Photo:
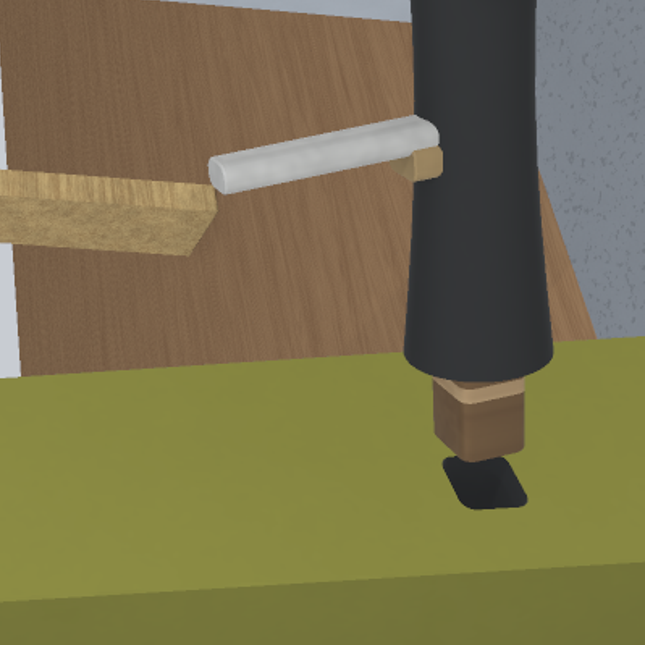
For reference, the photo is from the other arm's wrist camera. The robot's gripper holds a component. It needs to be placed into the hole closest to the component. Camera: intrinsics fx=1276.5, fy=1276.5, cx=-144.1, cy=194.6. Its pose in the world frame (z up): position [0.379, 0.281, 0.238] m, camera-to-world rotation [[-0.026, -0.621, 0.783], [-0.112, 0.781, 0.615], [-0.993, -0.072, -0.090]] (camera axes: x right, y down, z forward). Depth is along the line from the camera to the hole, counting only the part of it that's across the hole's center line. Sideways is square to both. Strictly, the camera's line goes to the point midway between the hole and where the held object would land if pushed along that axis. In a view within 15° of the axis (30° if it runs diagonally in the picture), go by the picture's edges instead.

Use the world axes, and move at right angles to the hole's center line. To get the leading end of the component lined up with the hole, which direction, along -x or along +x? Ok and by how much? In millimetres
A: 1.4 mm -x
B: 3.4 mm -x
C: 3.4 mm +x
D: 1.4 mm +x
C
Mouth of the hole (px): (484,481)
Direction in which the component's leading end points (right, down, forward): [0.17, 0.93, 0.34]
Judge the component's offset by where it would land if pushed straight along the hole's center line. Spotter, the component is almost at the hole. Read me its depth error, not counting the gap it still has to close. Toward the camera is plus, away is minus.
+4.8 mm
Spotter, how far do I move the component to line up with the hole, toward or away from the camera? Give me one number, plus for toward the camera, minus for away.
-4.8 mm
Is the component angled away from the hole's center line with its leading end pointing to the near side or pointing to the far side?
Near side
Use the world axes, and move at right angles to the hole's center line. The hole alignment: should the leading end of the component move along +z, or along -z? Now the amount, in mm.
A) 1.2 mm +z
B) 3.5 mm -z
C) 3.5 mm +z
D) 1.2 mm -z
B
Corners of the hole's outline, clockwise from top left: (437,457), (503,453), (532,506), (463,510)
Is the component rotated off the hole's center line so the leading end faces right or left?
Right
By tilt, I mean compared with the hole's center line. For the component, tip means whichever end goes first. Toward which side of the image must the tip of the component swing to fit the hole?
Left
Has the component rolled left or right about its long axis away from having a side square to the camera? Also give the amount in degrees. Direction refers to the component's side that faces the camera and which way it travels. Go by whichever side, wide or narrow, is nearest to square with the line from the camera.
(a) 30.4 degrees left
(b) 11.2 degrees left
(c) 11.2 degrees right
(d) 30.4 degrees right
d
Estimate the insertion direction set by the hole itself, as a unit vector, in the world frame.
[0.00, 0.98, -0.18]
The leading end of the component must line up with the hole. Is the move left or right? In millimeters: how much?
1.0 mm right
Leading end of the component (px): (478,441)
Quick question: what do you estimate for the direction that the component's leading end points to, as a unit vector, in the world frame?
[-0.32, 0.91, -0.27]
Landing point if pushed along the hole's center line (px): (445,531)
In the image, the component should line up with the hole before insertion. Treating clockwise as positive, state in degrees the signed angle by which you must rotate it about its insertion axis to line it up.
+7.2°
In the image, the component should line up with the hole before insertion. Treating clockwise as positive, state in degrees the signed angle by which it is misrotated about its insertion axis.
-7.2°
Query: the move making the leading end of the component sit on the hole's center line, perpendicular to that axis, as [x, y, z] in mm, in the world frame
[3.4, -0.6, -3.5]
